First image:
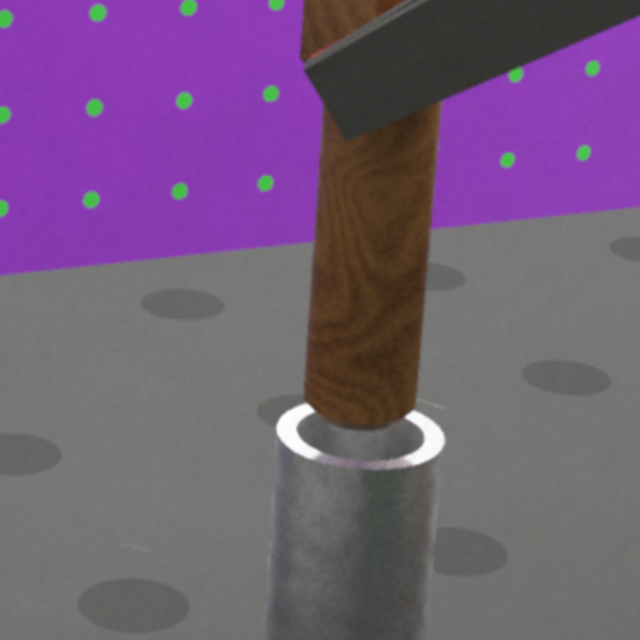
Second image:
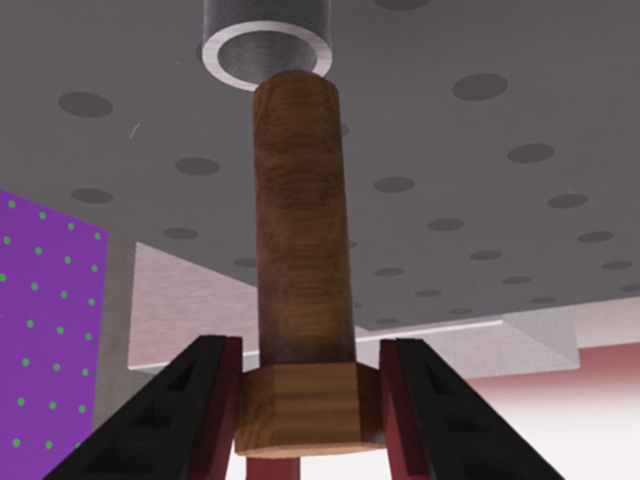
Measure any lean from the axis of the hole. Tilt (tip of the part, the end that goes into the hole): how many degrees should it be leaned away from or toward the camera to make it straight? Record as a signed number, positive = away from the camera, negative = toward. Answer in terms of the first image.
-2°
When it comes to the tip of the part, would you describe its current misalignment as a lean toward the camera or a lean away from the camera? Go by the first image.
Away
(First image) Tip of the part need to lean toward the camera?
Yes
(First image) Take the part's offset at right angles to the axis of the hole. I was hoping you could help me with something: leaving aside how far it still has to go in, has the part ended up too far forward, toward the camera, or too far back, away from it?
forward
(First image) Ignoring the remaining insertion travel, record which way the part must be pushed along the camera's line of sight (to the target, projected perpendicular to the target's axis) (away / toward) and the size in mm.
Away, 4.6 mm
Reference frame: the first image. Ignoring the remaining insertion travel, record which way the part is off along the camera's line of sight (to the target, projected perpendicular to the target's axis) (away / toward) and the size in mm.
Toward, 4.6 mm
